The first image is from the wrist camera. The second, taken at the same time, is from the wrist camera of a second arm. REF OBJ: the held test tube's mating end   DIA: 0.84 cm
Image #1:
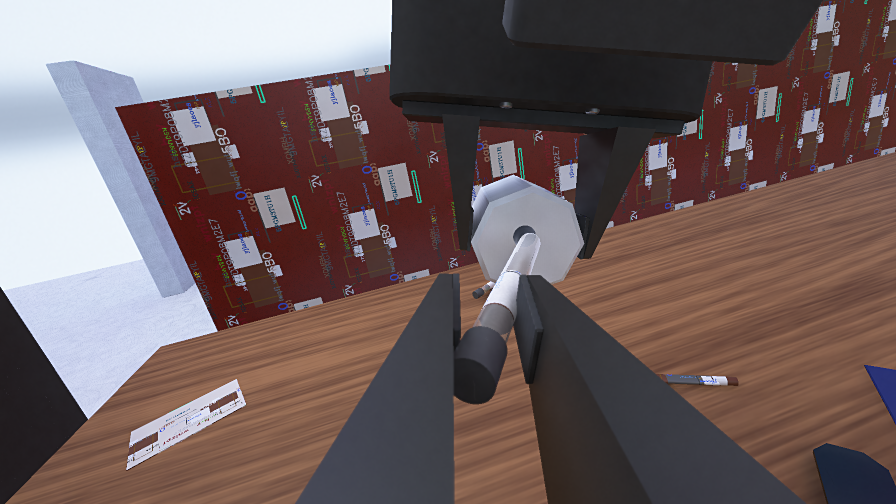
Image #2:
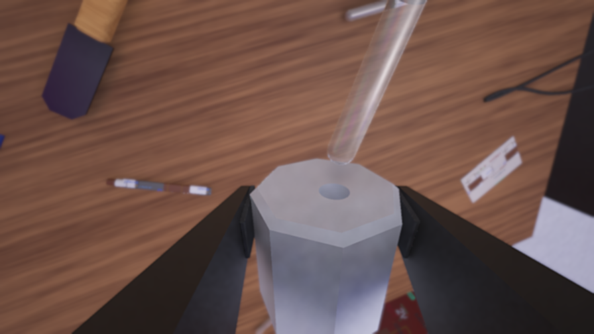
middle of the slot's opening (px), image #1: [524, 236]
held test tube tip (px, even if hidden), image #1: [531, 240]
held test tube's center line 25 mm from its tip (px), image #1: [521, 261]
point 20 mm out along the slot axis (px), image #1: [534, 250]
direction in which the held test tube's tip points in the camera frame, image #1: [0.34, -0.31, 0.89]
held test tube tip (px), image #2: [336, 162]
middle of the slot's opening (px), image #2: [334, 191]
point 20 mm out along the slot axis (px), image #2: [338, 131]
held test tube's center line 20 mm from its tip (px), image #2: [364, 97]
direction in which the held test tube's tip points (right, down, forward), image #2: [-0.32, 0.88, 0.35]
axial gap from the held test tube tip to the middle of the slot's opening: 10.7 mm
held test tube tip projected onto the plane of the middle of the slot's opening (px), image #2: [333, 193]
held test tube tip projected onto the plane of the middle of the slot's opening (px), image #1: [525, 233]
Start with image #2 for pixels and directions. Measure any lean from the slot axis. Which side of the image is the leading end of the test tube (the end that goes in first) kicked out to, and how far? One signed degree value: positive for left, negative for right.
18°
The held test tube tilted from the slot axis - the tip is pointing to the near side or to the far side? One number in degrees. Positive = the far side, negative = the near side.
-7
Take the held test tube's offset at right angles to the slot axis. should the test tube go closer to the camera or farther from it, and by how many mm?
farther from the camera, 1.4 mm
